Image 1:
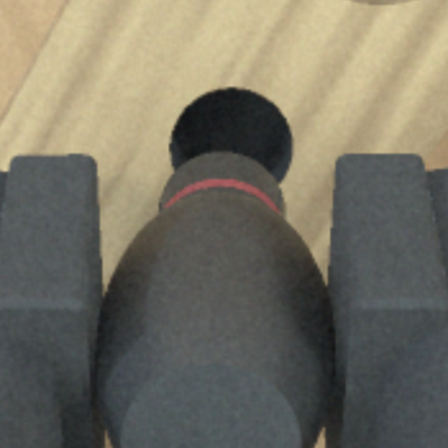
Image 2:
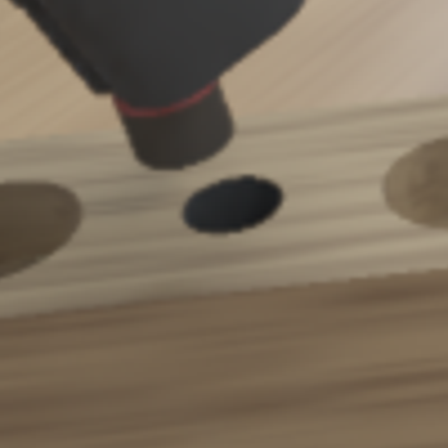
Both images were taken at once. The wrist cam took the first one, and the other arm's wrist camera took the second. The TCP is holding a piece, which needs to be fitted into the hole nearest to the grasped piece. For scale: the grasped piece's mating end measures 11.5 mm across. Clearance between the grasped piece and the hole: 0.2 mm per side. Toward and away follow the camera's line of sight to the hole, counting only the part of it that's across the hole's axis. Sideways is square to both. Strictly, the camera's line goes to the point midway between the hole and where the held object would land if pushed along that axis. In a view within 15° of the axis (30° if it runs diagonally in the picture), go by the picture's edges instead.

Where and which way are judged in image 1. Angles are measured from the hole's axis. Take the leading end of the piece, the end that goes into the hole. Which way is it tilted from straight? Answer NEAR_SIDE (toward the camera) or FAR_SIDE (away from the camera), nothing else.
NEAR_SIDE
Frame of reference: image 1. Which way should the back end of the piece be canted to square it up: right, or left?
It should be canted right.
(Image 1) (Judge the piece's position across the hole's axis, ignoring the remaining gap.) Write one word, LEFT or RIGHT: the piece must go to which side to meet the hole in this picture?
RIGHT
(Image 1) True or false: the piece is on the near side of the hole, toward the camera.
False
